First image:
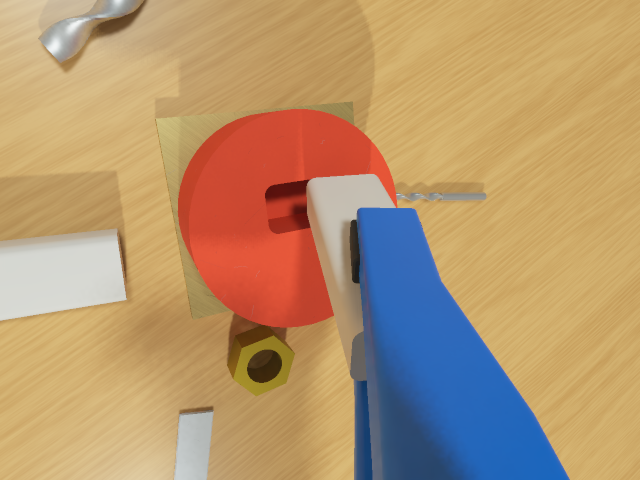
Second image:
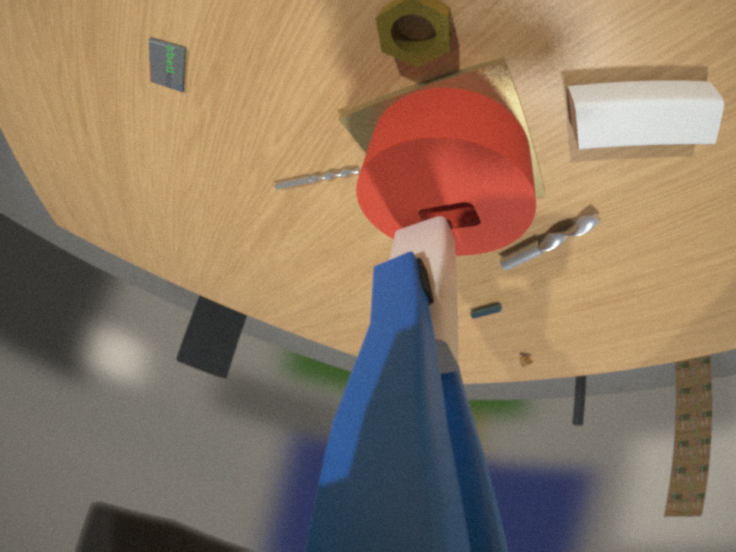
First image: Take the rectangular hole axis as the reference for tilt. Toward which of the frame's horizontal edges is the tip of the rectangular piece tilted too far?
Toward the top edge

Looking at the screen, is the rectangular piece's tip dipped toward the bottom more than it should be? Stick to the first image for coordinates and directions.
No

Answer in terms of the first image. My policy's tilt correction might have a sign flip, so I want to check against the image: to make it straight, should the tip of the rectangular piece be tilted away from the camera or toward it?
The tip should be tilted toward the camera.

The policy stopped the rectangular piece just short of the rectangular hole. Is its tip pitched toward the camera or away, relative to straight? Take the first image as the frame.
Its tip is pitched away from the camera.

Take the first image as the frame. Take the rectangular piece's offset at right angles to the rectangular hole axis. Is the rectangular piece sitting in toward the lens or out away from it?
out

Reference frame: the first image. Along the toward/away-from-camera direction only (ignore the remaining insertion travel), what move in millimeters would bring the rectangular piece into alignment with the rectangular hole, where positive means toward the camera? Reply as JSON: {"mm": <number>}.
{"mm": 10.2}

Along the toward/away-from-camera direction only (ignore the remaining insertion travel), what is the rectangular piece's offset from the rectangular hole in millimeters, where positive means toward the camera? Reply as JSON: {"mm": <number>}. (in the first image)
{"mm": -10.2}

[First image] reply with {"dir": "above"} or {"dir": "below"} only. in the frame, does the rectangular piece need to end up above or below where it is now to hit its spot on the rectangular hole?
{"dir": "below"}

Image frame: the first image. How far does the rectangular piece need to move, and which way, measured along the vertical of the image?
7.6 mm toward the bottom
